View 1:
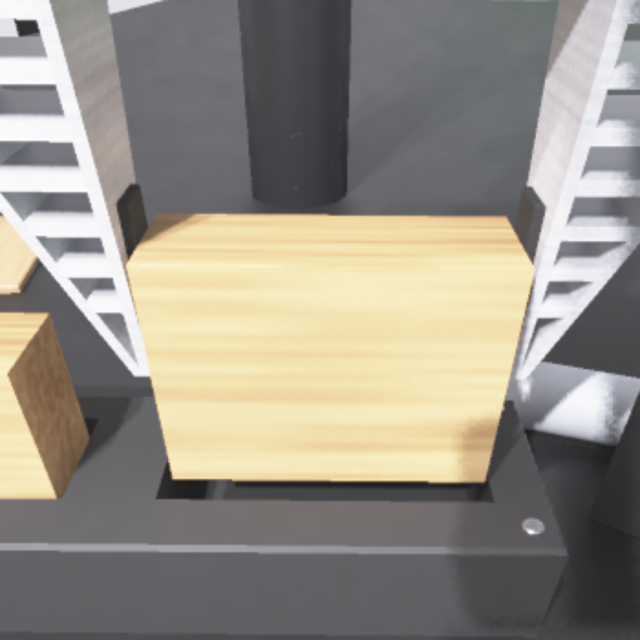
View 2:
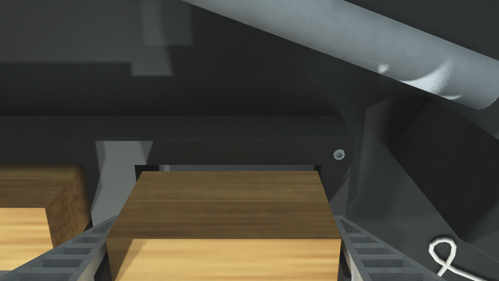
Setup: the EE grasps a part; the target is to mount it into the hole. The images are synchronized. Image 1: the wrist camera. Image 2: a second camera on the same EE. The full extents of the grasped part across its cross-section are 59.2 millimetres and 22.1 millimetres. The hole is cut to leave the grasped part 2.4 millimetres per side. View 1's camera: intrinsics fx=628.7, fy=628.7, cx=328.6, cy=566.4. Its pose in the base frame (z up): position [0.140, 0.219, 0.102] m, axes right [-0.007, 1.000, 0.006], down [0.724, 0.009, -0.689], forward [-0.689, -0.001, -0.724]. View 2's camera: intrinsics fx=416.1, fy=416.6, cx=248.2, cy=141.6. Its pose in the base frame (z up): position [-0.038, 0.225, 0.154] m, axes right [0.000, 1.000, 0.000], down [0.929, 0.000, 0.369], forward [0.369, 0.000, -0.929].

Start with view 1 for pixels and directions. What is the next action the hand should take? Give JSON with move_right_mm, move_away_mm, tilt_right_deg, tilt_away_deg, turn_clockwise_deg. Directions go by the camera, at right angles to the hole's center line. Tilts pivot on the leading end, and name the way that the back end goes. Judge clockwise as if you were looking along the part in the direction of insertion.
{"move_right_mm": -0.7, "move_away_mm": -1.1, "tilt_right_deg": 0, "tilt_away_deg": 0, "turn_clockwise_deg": 0}
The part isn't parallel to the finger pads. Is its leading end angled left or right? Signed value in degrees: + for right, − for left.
0
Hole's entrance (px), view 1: (325, 457)
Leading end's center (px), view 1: (329, 446)
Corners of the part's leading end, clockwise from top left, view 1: (191, 414), (467, 416), (484, 482), (173, 479)
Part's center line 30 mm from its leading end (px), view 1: (330, 297)
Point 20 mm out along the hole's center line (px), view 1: (325, 367)
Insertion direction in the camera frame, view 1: [-0.01, 0.69, 0.72]
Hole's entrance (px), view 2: (228, 199)
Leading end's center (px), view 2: (230, 199)
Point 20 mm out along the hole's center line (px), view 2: (225, 231)
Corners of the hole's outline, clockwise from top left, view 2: (134, 164), (321, 164), (316, 231), (141, 231)
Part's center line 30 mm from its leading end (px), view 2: (226, 252)
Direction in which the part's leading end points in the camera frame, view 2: [0.00, -0.37, 0.93]
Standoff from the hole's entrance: 2 mm
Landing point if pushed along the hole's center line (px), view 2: (230, 196)
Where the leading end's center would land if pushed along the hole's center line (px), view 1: (329, 454)
